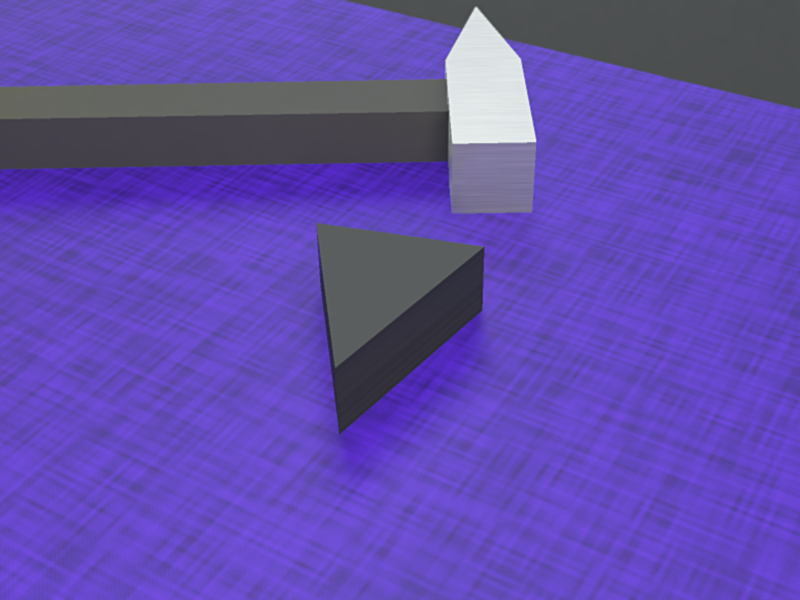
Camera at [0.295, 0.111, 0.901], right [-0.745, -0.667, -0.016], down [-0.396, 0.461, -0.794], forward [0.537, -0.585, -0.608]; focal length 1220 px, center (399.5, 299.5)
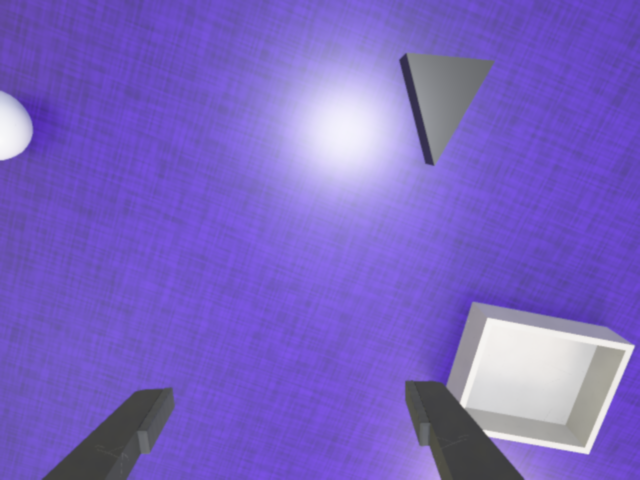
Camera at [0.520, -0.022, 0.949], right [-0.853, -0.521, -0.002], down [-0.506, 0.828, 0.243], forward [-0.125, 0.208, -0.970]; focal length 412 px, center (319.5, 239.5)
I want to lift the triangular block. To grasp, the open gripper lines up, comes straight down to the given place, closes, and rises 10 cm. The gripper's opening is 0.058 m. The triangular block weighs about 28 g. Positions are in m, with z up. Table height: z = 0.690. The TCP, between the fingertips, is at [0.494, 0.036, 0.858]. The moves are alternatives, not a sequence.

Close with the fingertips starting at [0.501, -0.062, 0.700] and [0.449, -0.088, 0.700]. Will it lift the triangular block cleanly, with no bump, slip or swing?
Yes.

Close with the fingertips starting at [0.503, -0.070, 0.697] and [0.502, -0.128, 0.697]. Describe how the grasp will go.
A finger hits the hammer on the way in.

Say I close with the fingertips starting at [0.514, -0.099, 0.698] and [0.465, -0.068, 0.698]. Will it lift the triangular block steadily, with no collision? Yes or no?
No

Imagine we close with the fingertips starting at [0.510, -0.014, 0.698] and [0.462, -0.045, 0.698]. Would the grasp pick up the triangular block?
No

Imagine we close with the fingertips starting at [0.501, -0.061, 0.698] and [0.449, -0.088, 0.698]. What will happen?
It's held firmly, and lifts cleanly.
